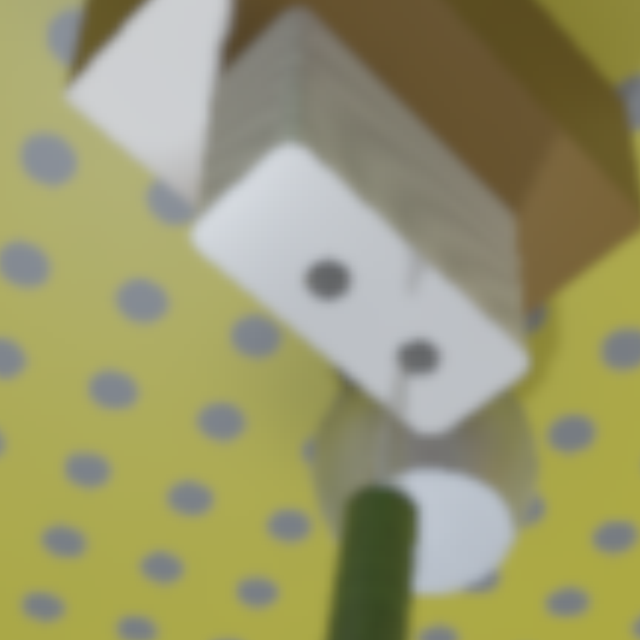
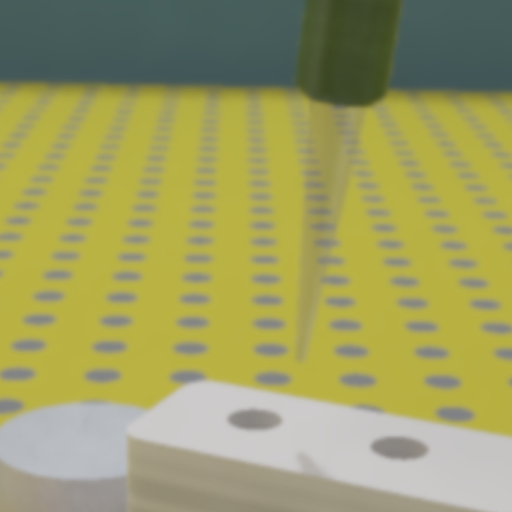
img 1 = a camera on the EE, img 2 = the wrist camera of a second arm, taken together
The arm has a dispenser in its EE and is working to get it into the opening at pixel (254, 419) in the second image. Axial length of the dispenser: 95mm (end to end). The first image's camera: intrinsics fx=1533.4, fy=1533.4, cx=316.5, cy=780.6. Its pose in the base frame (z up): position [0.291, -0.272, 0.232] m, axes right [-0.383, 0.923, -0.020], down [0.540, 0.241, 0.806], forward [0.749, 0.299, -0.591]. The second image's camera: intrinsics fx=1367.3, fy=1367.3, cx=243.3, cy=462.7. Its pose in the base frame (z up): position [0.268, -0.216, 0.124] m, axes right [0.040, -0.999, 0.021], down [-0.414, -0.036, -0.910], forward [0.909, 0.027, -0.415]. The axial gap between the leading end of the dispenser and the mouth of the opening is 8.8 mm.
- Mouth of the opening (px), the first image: [418, 358]
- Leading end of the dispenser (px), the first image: [400, 366]
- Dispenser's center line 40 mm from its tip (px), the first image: [374, 582]
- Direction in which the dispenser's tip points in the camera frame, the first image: [0.11, -0.77, 0.63]
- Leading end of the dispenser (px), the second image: [299, 360]
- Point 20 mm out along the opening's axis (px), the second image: [259, 245]
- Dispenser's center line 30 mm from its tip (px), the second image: [342, 74]
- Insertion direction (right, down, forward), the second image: [-0.02, 0.91, 0.42]
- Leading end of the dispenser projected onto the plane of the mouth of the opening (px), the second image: [296, 435]
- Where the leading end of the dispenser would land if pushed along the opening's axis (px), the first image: [399, 322]
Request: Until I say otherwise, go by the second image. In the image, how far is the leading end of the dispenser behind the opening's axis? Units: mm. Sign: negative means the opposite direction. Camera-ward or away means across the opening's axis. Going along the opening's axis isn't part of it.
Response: -4
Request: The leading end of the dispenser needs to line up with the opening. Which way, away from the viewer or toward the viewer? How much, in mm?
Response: Away, 4 mm
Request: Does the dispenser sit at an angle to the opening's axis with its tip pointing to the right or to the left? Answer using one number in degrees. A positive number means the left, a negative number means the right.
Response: 5.8
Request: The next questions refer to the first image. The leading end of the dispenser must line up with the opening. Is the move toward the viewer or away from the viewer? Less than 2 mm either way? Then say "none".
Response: Away
